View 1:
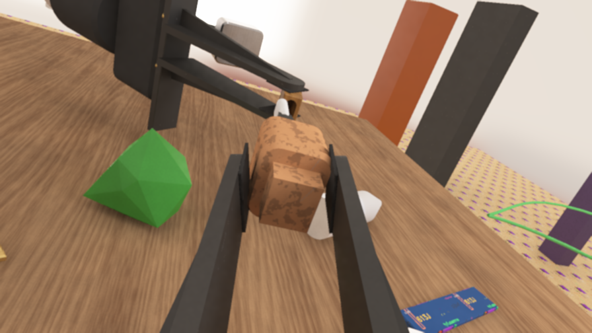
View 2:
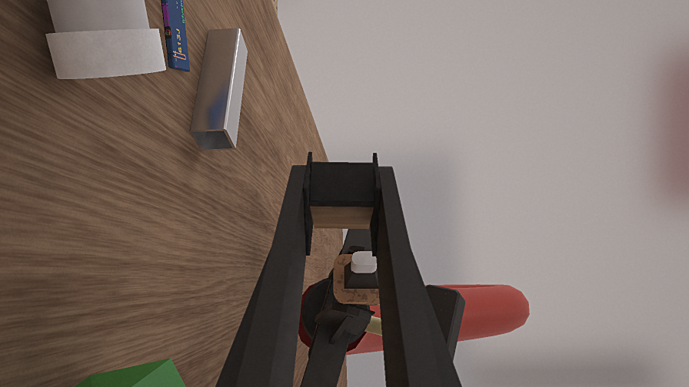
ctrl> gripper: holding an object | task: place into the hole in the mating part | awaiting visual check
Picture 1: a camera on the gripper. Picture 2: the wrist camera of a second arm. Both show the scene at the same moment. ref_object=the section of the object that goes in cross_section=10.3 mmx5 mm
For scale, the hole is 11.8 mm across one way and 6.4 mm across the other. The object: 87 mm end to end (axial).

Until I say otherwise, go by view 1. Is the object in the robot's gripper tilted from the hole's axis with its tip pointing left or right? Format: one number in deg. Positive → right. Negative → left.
-2
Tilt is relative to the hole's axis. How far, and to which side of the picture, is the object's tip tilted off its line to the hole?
2° to the left
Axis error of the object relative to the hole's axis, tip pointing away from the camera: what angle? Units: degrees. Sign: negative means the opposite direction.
0
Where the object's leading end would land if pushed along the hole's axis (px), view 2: (371, 237)
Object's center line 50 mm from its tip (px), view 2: (361, 276)
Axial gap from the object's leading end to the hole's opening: 29.7 mm
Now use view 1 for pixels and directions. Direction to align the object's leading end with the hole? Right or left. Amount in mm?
Right, 4.7 mm
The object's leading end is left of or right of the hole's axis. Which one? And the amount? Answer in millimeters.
Left, 4.7 mm
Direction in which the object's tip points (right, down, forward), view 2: [-0.01, -0.31, -0.95]
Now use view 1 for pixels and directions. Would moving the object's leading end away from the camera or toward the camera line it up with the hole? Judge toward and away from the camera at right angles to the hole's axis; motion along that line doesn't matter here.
Away
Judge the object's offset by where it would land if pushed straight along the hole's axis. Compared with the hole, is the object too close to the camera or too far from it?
Too close
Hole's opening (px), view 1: (289, 109)
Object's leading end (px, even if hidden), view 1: (280, 108)
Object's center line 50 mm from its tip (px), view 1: (285, 151)
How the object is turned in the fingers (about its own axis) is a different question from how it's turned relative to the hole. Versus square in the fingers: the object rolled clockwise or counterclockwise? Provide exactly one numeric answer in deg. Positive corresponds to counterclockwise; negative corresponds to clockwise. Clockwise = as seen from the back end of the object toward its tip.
-16
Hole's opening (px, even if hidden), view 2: (341, 211)
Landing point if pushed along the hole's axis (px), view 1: (280, 91)
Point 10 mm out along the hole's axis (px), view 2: (341, 221)
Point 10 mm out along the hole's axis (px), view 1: (289, 115)
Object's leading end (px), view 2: (365, 258)
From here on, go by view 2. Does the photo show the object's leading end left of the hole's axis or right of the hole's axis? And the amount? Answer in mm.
Right, 9.6 mm
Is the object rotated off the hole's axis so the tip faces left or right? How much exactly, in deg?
Left, 1°
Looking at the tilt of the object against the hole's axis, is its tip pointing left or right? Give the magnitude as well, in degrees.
Left, 1°
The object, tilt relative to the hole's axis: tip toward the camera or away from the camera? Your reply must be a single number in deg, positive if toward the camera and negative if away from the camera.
2
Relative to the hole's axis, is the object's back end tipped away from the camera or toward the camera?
Away
